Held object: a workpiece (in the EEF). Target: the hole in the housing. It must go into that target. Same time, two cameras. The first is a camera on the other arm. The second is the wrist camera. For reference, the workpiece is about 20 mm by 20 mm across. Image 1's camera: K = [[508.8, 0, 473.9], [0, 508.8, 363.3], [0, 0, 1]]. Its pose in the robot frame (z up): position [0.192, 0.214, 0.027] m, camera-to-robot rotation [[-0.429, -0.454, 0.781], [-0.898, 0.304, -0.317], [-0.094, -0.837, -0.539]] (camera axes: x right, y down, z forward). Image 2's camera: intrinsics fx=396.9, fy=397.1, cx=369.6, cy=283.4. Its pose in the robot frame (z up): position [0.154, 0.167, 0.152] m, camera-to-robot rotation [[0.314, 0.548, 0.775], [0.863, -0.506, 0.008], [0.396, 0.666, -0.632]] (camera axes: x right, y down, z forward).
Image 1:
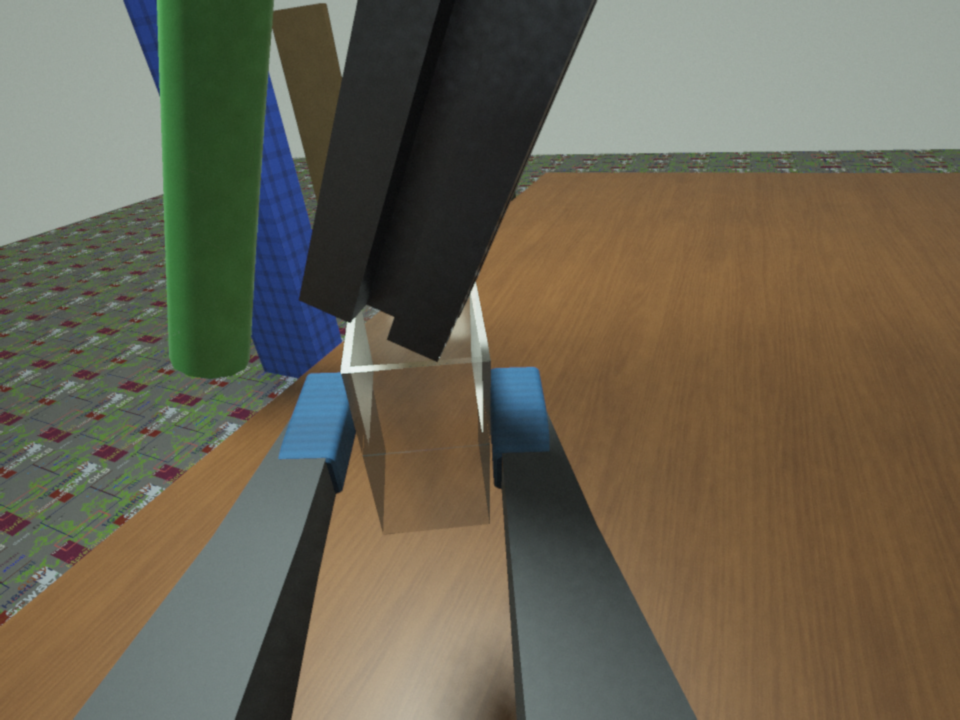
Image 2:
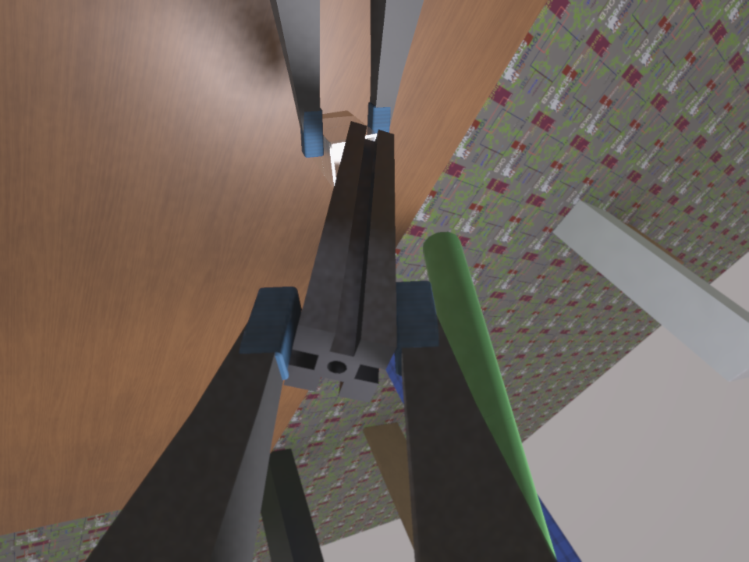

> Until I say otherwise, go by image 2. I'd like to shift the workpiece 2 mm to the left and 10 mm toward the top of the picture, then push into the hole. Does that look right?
No. That move goes the wrong way. Swing the workpiece's back end 22° to the right and 3° toward the top of the picture, pivoting on its tip. Turn it 19° anticlockwise, as seen from its back end. Move the workpiece 2 mm to the left and 10 mm toward the bottom of the picture. Then push it straight in.

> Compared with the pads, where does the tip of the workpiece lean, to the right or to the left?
Right

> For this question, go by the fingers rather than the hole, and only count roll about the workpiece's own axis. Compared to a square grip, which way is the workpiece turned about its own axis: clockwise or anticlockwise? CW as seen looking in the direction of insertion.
Clockwise
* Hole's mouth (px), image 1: [415, 322]
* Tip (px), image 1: [393, 298]
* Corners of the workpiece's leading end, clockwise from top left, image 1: [298, 300], [357, 247], [469, 297], [437, 362]
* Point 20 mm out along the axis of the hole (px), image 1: [402, 217]
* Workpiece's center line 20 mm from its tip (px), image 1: [435, 170]
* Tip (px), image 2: [366, 148]
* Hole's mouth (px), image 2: [355, 162]
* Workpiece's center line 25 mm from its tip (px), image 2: [363, 171]
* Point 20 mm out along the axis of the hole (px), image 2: [369, 177]
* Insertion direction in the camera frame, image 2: [-0.33, -0.56, 0.76]
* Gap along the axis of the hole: 12 mm
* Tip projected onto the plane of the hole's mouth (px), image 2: [358, 141]
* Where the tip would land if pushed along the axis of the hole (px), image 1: [402, 359]
